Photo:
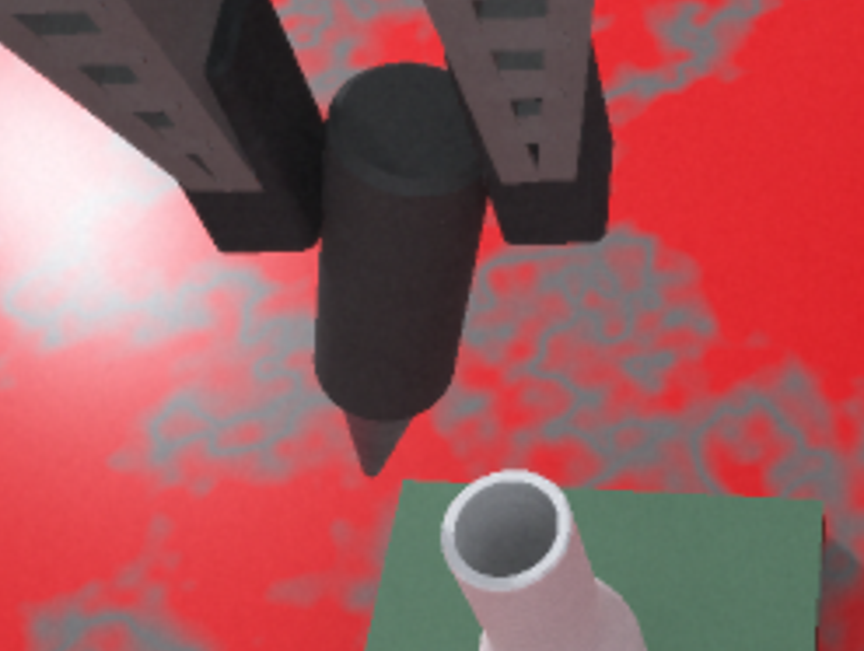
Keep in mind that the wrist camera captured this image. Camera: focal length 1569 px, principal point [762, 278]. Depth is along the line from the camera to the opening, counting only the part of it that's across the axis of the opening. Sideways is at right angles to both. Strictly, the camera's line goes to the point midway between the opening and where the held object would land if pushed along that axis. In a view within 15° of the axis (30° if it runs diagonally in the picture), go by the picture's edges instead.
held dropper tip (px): [371, 468]
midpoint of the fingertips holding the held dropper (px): [418, 194]
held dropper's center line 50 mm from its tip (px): [403, 216]
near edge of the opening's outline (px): [528, 570]
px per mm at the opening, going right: 9.1
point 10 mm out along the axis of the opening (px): [488, 488]
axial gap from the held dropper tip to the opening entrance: 0.31 cm
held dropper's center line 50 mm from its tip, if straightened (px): [223, 205]
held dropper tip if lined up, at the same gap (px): [500, 516]
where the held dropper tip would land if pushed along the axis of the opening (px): [378, 480]
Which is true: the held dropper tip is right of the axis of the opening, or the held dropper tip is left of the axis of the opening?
left
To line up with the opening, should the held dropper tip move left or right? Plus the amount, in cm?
right, 1.03 cm
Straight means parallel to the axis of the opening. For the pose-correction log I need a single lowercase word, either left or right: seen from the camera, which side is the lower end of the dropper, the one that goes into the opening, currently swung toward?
left
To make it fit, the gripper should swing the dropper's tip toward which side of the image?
Right
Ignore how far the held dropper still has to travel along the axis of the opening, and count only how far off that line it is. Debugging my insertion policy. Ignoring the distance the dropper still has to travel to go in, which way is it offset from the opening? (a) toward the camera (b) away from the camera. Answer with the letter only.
b
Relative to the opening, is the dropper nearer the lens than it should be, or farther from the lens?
Farther
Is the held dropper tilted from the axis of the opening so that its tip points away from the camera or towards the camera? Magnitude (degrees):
away, 9°
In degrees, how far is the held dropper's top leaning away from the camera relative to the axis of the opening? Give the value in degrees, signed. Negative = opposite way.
-9
